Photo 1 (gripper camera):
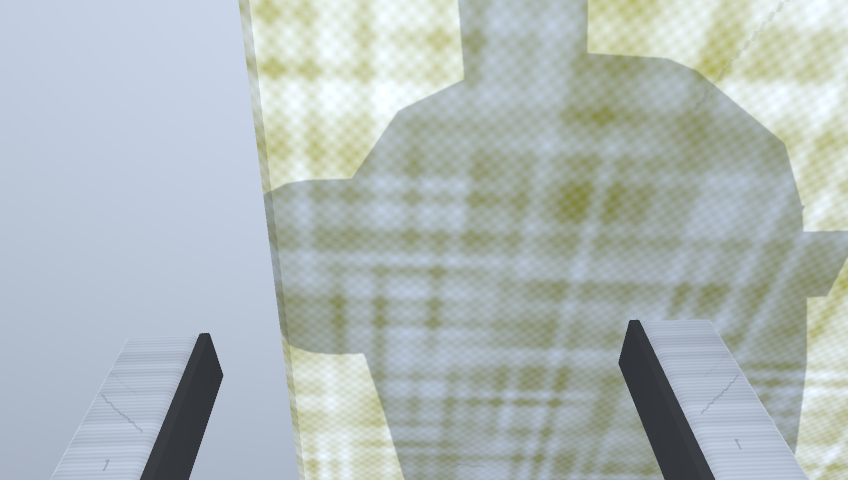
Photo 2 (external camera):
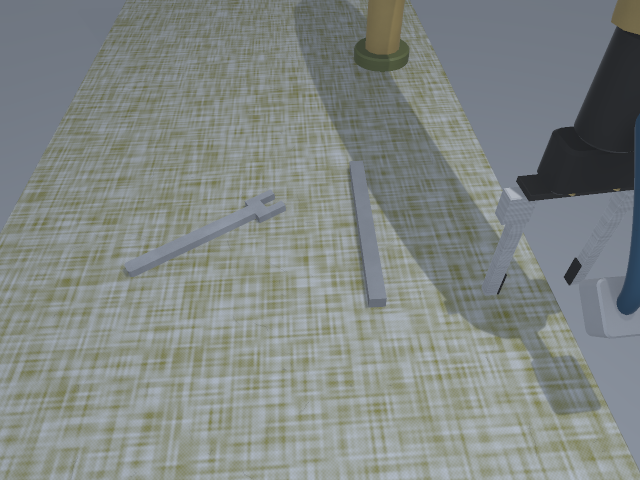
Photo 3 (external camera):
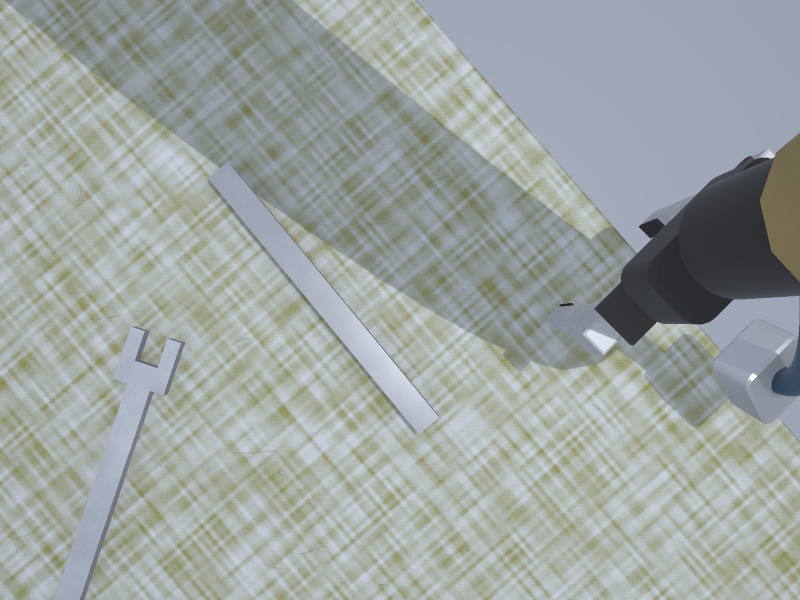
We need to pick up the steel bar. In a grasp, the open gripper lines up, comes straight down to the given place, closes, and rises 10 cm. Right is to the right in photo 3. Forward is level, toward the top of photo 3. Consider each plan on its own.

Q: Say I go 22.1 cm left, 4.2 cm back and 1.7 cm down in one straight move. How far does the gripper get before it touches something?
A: About 10.3 cm

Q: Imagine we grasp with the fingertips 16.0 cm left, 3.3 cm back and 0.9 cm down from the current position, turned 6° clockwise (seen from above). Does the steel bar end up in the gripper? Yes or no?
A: Yes

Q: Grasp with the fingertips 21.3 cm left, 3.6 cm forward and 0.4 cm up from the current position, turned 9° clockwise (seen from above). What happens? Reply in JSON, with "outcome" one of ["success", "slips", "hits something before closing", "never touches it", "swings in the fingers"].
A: {"outcome": "never touches it"}

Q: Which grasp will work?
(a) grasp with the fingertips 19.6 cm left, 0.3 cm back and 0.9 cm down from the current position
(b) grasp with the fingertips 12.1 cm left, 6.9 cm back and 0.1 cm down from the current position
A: (a)
